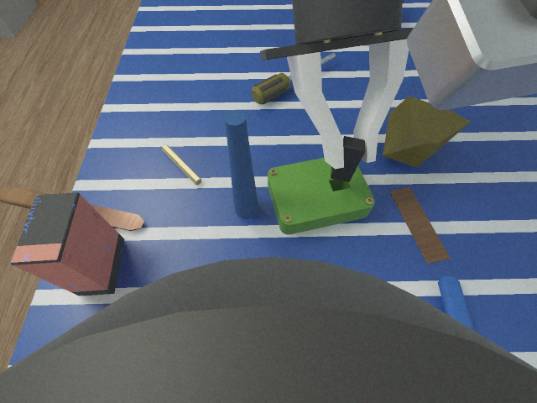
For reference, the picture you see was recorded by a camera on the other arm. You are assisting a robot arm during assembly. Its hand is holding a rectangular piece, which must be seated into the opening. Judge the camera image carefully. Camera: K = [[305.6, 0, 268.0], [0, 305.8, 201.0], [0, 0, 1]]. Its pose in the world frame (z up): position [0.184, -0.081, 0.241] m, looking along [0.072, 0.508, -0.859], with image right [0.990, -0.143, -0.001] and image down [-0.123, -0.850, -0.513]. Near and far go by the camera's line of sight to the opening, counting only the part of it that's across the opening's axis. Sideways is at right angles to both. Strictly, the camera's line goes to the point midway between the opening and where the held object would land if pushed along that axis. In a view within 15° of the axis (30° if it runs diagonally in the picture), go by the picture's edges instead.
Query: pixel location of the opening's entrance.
[339, 184]
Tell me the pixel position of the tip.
[339, 175]
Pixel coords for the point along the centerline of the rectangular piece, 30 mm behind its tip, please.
[351, 151]
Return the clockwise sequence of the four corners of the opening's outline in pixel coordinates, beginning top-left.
[328, 180], [345, 176], [350, 187], [333, 191]
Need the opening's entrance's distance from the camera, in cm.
27.4 cm
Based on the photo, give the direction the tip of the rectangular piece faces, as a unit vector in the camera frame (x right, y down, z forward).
[-0.08, 0.54, 0.84]
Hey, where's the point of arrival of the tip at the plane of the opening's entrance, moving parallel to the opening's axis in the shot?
[336, 184]
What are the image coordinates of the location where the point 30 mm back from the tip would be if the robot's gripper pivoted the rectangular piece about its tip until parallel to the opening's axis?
[347, 152]
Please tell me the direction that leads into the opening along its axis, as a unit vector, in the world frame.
[0.00, 0.00, -1.00]
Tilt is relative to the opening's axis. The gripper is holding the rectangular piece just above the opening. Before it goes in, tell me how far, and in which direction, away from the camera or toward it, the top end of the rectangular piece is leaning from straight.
3 degrees, away from the camera
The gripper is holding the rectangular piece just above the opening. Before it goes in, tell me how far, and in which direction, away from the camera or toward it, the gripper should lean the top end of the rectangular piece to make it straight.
3 degrees, toward the camera
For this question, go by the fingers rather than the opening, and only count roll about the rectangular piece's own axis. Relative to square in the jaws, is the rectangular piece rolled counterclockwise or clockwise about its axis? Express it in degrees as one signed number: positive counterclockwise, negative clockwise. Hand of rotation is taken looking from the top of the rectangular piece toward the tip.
-24
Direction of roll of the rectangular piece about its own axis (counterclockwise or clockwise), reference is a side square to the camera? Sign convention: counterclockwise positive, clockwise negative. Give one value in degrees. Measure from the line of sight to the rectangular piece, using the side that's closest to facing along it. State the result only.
15
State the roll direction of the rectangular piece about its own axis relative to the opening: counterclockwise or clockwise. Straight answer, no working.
Clockwise
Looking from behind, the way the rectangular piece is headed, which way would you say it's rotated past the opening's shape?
Clockwise.
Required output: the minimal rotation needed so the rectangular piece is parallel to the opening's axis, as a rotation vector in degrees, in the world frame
[1, -5, 0]
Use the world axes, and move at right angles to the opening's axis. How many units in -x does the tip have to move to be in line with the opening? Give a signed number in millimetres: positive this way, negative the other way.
-2.5
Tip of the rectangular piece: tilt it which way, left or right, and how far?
4° to the right
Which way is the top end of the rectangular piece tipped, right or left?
It's tipped right.
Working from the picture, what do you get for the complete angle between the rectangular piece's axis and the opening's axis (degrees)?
5°
